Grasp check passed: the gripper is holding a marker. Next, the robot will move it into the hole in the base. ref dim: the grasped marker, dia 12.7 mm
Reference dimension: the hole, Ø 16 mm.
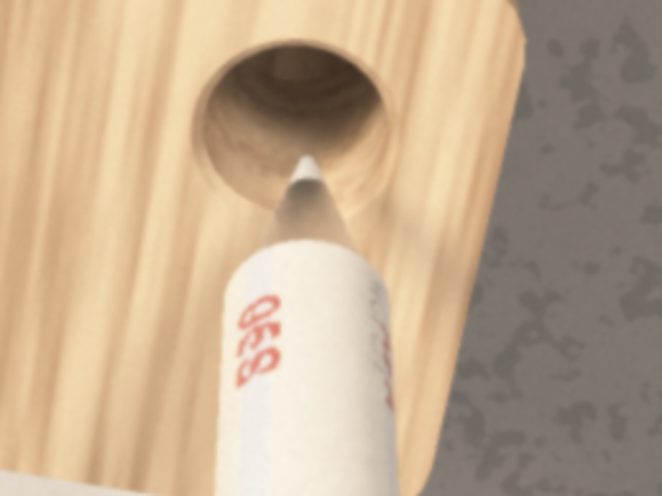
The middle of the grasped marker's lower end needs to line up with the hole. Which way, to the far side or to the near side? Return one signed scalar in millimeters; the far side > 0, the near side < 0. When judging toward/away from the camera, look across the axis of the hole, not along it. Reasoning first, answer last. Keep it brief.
Leading end at (307, 162), hole at (295, 135)
Gap along the axis ≈ 3.7 mm
Pushed straight in, it lands at (307, 142)
Its miss has a component of 7.5 px to the far side
Scale that way ≈ 10.58 px/mm
Offset = 7.5 / 10.58 = 0.7 mm
Answer: -0.7
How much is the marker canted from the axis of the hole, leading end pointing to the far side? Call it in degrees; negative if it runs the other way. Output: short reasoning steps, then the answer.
Leading end at (307, 162)
30 mm back along its center line: (307, 412)
If it were straight, that would be at (307, 357)
The difference has a component of 58.3 px to the far side
At about 12.08 px/mm, that's 58.3 / 12.08 = 4.8 mm
Its back end leans asin(4.8 / 30) = 9° that way, so its leading end points to the near side
Answer: -9
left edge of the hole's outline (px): (202, 133)
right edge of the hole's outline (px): (389, 136)
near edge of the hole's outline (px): (296, 49)
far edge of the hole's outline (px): (295, 218)
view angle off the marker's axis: 36 degrees
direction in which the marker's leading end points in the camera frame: [0.05, -0.48, 0.87]
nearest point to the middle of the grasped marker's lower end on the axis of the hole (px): (295, 154)
